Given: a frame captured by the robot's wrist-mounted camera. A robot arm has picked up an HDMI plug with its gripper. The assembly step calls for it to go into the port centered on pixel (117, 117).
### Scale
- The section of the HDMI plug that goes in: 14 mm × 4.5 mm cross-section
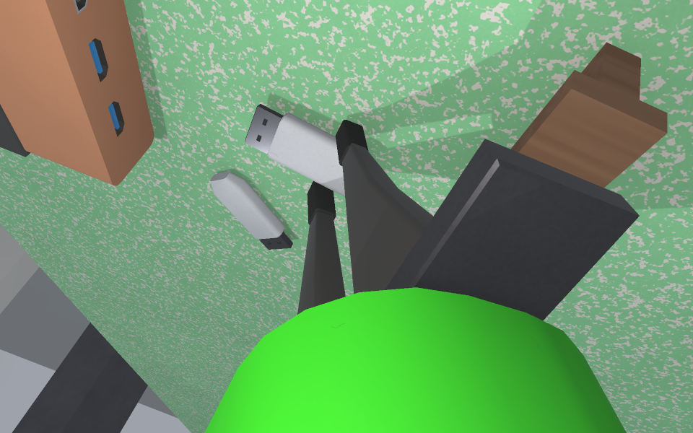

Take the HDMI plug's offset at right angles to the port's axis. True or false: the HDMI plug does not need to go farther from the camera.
False

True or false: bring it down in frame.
True

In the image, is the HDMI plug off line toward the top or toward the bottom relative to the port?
Toward the top

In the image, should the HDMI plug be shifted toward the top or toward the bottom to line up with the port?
Toward the bottom

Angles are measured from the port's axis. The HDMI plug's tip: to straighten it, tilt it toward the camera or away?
Away, by 4°.

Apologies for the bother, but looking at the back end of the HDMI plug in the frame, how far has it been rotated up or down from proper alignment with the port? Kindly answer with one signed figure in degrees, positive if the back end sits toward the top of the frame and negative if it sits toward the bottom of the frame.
-6°

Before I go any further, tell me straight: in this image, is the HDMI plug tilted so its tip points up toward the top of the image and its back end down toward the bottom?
Yes
